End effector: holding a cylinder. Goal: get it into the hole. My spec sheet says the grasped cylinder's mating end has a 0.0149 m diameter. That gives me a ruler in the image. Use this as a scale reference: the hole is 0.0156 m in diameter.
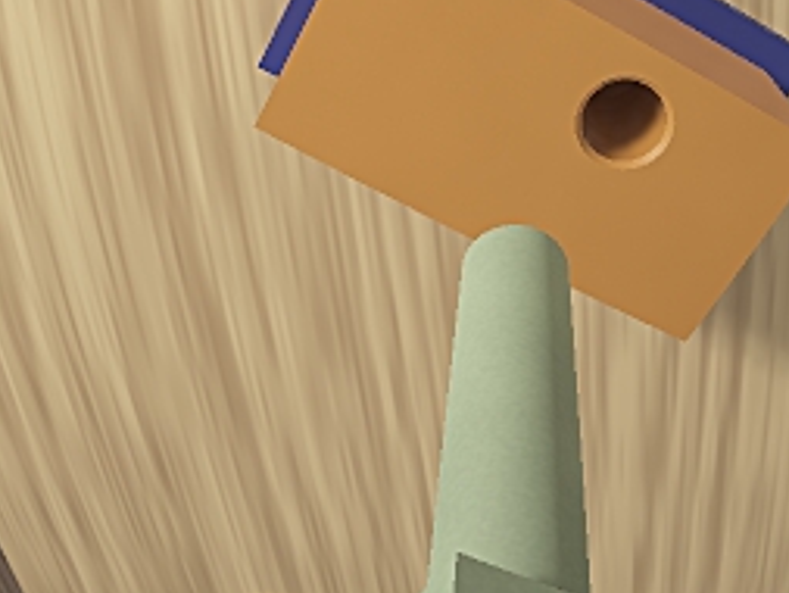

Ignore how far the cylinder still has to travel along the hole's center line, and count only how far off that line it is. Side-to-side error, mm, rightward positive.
-20 mm
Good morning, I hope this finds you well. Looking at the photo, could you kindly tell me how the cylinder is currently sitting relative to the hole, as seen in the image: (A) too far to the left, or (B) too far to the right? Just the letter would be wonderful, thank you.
A
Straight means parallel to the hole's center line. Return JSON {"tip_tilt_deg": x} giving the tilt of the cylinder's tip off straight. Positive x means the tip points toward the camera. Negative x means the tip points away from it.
{"tip_tilt_deg": 2}
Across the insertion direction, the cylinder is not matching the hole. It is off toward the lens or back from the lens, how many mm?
Back from the lens, 2 mm.
